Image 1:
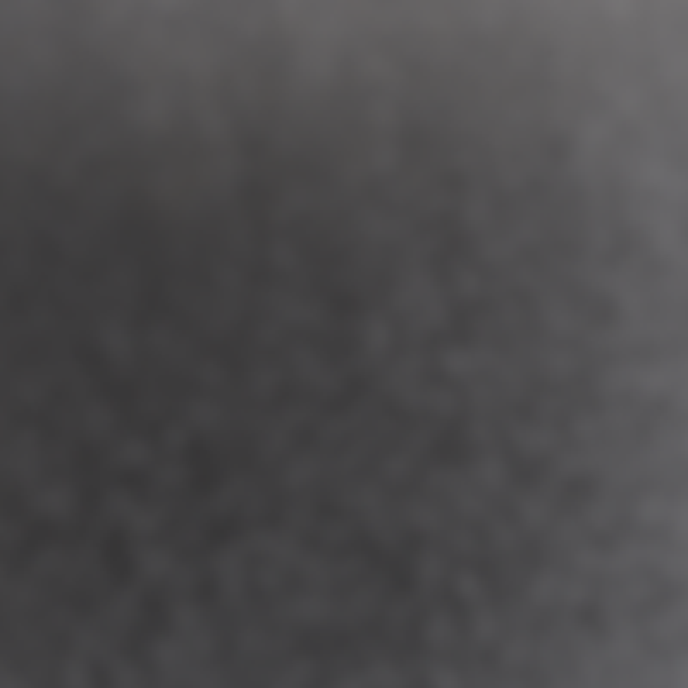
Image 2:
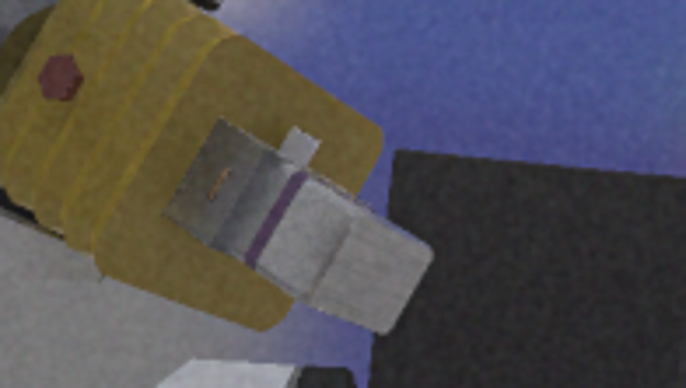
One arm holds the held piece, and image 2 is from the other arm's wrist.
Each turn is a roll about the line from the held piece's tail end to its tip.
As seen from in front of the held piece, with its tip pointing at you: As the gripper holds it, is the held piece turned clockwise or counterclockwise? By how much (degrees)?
Clockwise, 13.2°

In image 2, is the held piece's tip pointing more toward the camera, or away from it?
Toward
